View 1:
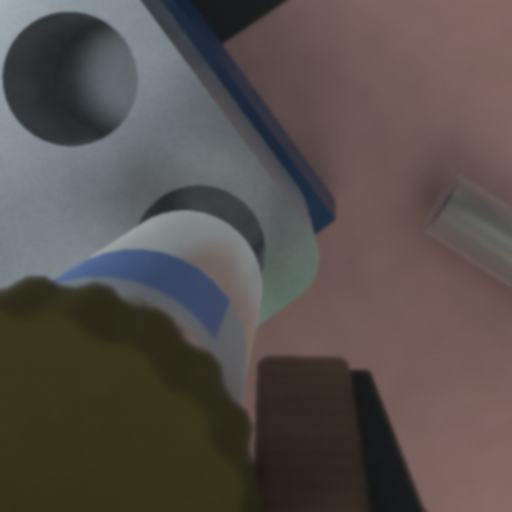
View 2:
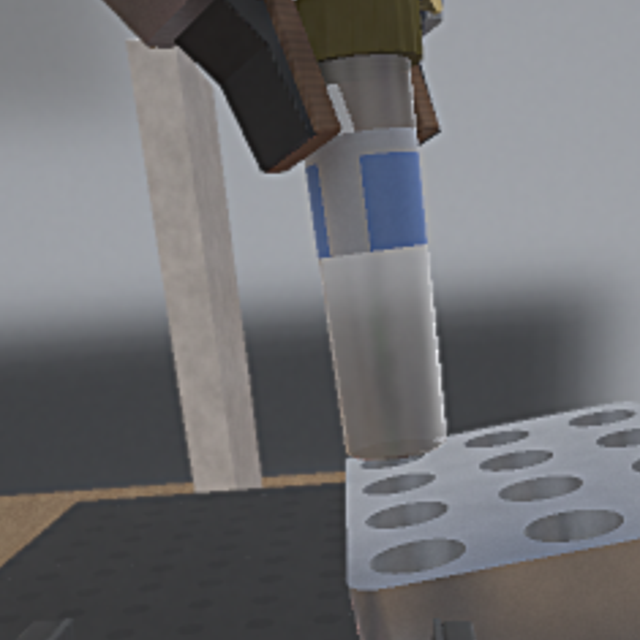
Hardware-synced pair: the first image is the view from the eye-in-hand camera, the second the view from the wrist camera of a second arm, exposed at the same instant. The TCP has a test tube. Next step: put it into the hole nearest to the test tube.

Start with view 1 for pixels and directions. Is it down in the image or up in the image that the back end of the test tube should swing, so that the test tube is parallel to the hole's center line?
Down
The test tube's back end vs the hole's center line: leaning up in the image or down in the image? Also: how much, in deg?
Up, 3 degrees
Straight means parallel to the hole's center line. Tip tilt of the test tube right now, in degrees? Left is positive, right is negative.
-2°
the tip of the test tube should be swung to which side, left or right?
left
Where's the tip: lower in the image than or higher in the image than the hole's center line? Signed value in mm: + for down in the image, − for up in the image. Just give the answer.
0
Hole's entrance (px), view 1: (199, 251)
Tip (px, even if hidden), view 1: (185, 286)
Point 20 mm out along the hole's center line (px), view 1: (190, 274)
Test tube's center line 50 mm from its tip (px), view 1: (127, 371)
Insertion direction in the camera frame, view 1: [-0.02, -0.08, 1.00]
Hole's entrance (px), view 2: (417, 555)
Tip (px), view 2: (396, 449)
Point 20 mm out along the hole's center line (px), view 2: (403, 481)
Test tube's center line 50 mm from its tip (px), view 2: (370, 230)
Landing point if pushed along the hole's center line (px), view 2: (416, 555)
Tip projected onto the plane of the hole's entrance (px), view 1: (199, 252)
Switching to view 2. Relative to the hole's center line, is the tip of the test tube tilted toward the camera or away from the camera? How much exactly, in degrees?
Away, 1 degree
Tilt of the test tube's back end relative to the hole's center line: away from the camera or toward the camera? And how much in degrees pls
Toward, 1 degree
